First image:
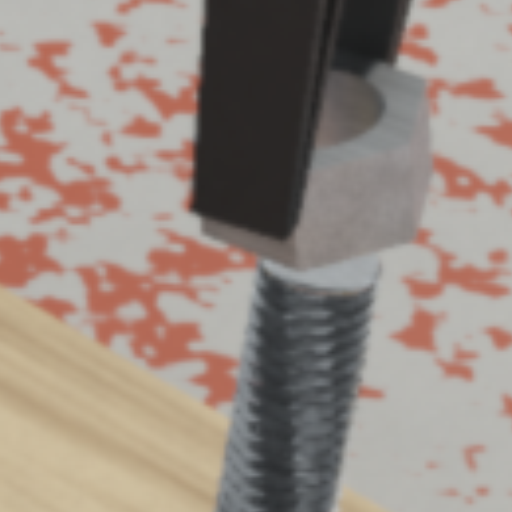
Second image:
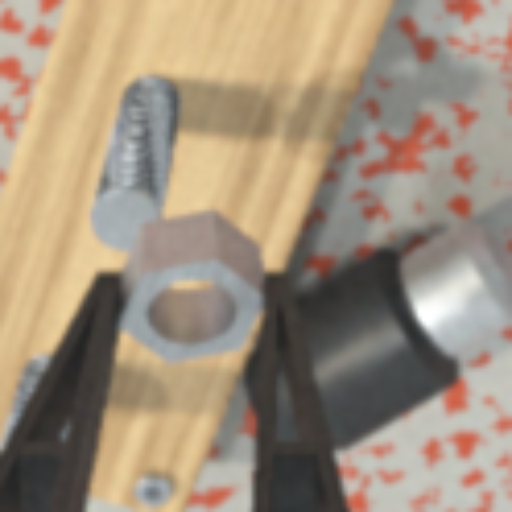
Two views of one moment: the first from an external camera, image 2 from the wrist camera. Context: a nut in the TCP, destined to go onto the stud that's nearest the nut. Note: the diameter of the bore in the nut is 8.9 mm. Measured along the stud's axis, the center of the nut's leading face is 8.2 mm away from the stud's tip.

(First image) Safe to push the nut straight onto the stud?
Not yet. Tilt the nut's rear end 12.5 degrees right and 2.5 degrees farther from the camera, pivoting on its leading end. Shift the nut 0.7 mm right and 8.0 mm farther from the camera. Then slide it straight on.
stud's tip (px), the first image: [321, 255]
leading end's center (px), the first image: [318, 207]
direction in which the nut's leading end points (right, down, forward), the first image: [0.06, 0.80, 0.60]
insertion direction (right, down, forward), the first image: [-0.16, 0.81, 0.57]
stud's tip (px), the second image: [125, 222]
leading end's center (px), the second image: [191, 258]
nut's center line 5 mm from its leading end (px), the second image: [192, 297]
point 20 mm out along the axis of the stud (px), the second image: [97, 347]
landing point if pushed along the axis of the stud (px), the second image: [197, 211]
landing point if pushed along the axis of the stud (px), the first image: [298, 321]
